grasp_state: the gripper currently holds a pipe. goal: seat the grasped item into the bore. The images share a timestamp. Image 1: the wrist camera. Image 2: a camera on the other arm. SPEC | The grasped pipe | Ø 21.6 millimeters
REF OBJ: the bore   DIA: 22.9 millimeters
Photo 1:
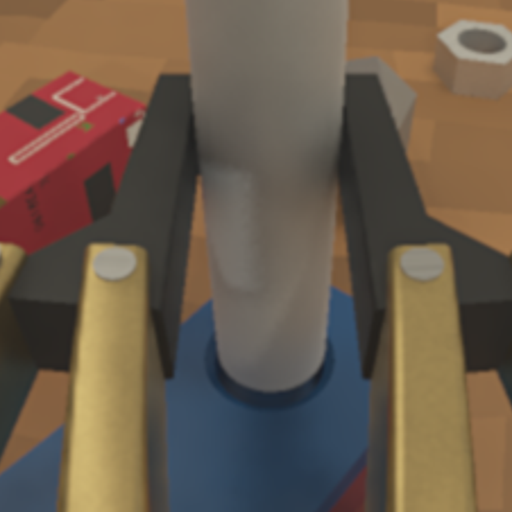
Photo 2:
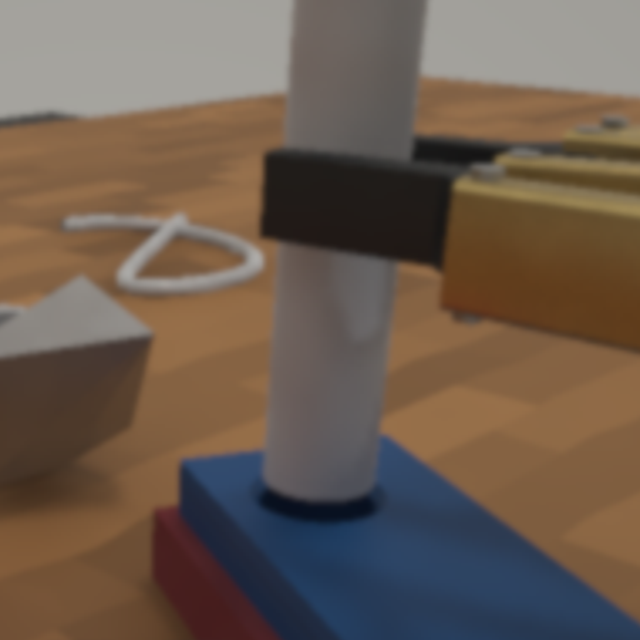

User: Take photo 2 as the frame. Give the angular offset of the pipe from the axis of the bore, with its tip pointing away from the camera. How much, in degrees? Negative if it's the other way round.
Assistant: 0
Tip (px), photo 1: (271, 347)
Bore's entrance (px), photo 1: (269, 357)
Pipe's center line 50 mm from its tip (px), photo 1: (268, 163)
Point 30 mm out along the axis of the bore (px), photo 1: (269, 263)
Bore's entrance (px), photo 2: (317, 493)
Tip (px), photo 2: (318, 477)
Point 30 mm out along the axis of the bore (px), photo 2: (330, 345)
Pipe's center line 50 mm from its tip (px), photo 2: (341, 216)
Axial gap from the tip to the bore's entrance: 3.2 mm
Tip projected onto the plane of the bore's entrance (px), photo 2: (317, 492)
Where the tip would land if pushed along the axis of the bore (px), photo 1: (271, 355)
